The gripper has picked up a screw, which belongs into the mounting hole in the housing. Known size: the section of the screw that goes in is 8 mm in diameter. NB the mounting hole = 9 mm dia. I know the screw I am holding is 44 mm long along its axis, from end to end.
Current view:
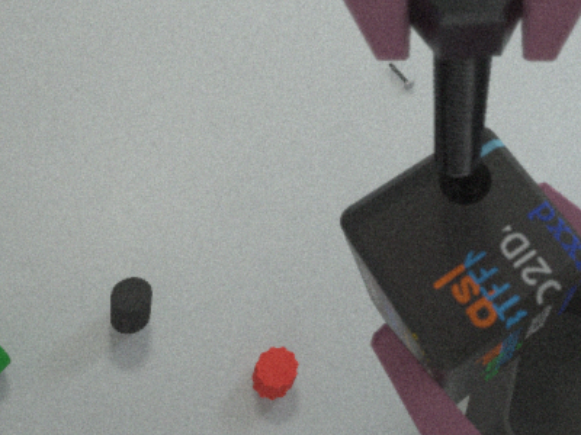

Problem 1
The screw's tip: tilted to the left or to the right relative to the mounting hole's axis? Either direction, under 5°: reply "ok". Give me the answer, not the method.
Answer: ok
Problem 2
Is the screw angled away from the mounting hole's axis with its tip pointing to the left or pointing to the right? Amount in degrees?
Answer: Left, 1°
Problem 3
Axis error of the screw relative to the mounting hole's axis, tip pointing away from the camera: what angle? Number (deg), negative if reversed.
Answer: -2
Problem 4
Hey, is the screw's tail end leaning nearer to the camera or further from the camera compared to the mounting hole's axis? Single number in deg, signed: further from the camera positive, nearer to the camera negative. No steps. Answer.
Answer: 2
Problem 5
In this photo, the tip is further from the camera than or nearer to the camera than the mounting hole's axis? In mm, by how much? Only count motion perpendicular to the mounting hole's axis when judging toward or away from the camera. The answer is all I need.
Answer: Further, 2.7 mm
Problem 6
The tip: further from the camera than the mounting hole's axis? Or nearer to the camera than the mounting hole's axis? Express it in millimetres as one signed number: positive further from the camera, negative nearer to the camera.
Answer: 2.7
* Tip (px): [457, 157]
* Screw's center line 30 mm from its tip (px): [463, 51]
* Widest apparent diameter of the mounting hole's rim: 53 px
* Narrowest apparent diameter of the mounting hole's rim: 49 px
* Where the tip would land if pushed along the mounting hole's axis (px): [457, 165]
